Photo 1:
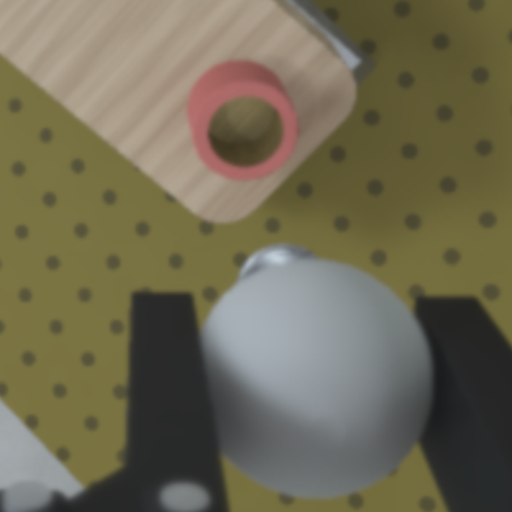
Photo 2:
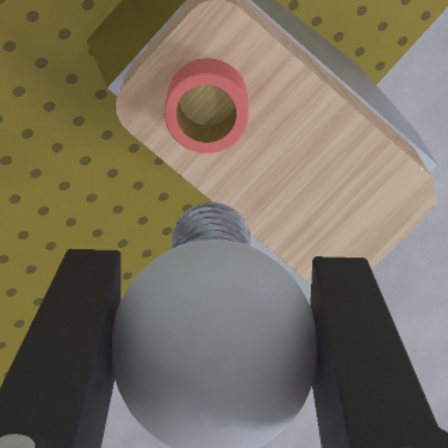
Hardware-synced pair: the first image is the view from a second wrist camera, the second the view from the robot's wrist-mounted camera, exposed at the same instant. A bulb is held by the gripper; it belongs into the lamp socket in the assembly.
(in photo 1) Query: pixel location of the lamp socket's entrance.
[245, 132]

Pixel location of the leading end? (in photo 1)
[283, 284]

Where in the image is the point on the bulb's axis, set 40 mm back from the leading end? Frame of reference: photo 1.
[320, 407]

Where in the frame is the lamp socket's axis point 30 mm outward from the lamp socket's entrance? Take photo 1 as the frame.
[265, 188]

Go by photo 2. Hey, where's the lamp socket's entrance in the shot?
[206, 114]

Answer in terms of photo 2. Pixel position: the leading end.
[211, 235]

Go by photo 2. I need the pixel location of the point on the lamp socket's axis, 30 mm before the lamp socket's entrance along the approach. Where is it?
[203, 155]

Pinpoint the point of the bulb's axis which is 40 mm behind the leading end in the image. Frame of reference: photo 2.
[215, 382]

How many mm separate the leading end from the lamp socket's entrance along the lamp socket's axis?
69.6 mm

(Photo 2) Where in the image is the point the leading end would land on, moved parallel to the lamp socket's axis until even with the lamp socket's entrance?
[215, 115]

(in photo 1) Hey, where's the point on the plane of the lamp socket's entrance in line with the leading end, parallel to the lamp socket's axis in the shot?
[233, 130]

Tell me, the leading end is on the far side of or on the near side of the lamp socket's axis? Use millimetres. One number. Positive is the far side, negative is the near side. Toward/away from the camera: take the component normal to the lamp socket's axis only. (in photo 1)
-1.1

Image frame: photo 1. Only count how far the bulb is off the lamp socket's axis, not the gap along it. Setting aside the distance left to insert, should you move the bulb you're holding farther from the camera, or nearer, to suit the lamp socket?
Farther

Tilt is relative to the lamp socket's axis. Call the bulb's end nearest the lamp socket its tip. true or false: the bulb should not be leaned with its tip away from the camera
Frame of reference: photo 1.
true

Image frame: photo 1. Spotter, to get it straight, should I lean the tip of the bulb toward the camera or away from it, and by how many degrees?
Toward the camera, 5°

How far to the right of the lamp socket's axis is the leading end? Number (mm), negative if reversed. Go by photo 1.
-2.2

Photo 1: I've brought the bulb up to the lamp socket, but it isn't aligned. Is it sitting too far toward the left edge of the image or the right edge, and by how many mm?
The left edge, 2.2 mm

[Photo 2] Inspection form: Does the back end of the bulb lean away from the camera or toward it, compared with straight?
The back end leans 4° away from the camera.
